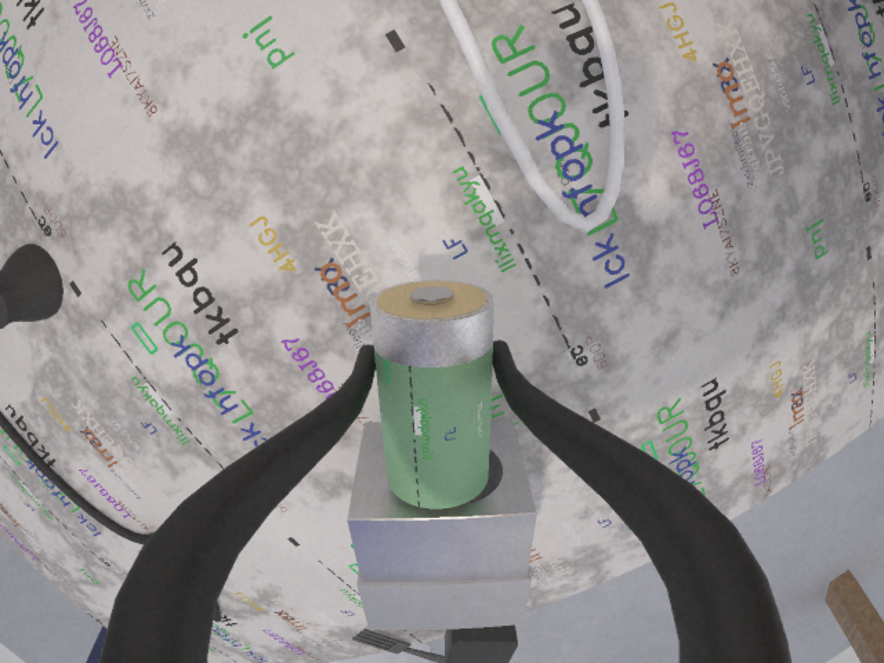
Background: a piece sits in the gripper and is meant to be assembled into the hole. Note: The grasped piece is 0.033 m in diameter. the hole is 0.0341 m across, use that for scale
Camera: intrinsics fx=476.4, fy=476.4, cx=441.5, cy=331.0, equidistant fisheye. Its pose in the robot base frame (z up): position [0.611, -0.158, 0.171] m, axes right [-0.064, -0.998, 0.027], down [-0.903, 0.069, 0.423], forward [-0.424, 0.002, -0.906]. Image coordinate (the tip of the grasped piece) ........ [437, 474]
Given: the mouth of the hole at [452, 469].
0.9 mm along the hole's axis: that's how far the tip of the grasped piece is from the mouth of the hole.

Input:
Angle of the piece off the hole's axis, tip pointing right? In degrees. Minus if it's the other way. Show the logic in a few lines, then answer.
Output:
Tip at [437, 474]
50 mm back along its center line: [433, 335]
If it were straight, that would be at [432, 337]
The difference has a component of 0.2 px right
At about 3.65 px/mm, that's 0.2 / 3.65 = 0.1 mm
Its rear end leans asin(0.1 / 50) = 0° that way
Final answer: 0
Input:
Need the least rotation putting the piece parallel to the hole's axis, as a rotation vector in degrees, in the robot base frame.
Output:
[0, -2, 0]
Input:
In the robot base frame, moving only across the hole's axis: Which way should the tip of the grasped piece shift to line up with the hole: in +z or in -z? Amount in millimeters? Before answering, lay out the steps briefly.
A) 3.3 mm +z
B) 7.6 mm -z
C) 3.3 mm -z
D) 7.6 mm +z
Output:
Move right ≈ 4.8 mm, along [-0.04, -1.00, 0.02]
Move away from the camera ≈ 3.4 mm, along [0.00, -0.02, -1.00]
z: 4.8 × 0.02 + 3.4 × -1.0 = -3.3 mm
Final answer: C
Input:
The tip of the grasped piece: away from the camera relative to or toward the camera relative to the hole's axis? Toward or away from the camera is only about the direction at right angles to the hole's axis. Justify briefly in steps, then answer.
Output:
Tip at [437, 474], hole at [452, 469]
Gap along the axis ≈ 0.9 mm
Pushed straight in, it lands at [437, 476]
Its miss has a component of 6.8 px toward the camera
Scale that way ≈ 2.0 px/mm
Offset = 6.8 / 2.0 = 3.4 mm
Final answer: toward
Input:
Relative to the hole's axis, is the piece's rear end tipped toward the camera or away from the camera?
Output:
away
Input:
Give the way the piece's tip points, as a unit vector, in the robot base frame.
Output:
[-1.00, 0.04, 0.03]
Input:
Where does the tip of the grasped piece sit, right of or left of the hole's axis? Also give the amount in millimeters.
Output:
left, 4.8 mm
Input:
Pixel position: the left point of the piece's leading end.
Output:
[387, 475]
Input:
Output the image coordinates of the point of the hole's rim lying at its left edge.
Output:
[401, 470]
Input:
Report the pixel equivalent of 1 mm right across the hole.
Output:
3.0
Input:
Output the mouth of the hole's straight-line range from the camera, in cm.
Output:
16.1 cm
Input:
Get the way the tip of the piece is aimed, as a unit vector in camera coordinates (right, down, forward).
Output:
[0.02, 0.92, 0.40]
